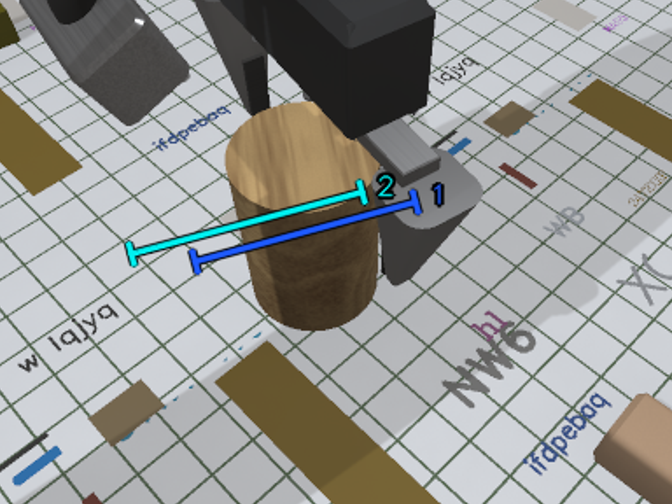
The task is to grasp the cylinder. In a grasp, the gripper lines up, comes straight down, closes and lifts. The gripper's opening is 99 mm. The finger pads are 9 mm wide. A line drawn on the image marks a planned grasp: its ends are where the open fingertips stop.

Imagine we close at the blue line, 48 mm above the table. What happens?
It's held firmly, and lifts cleanly.
